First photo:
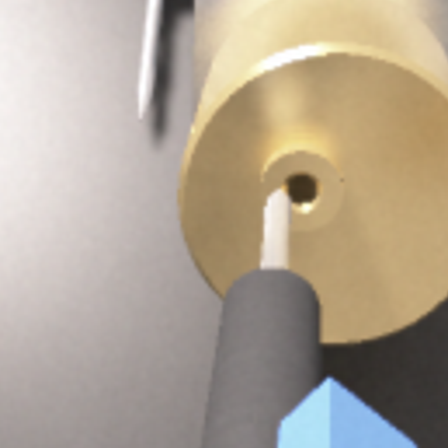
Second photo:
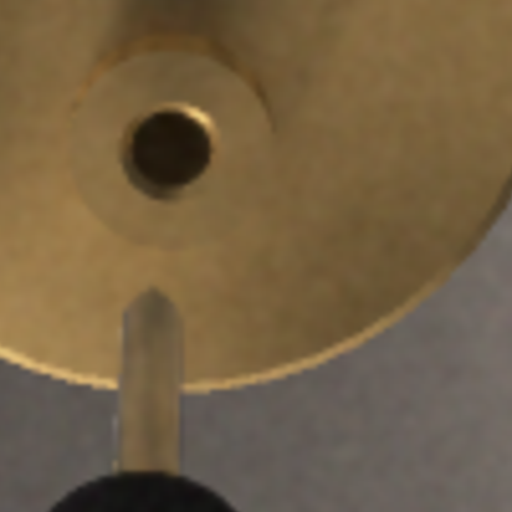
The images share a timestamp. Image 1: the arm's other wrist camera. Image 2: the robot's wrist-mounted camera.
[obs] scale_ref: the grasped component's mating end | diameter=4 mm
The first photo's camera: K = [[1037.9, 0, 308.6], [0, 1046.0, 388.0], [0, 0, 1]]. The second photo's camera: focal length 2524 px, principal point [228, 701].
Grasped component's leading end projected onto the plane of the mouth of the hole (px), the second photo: [156, 228]
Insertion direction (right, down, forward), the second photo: [0.00, -0.52, 0.85]
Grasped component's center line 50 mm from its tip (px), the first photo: [269, 343]
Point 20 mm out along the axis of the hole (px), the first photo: [300, 237]
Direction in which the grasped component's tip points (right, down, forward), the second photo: [-0.01, -0.51, 0.86]
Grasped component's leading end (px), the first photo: [280, 190]
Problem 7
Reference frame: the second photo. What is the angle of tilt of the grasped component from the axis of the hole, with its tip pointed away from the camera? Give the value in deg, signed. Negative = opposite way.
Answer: 1
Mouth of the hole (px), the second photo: [171, 152]
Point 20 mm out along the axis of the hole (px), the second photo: [165, 257]
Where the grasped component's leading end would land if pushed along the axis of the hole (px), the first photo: [281, 166]
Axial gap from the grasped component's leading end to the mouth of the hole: 1.15 cm
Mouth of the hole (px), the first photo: [301, 191]
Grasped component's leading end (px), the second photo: [152, 289]
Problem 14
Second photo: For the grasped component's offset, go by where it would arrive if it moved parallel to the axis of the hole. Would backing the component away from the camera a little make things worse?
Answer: Yes
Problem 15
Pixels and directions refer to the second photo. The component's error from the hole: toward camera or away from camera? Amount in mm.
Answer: Away from camera, 5.7 mm.
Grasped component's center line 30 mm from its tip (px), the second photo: [146, 481]
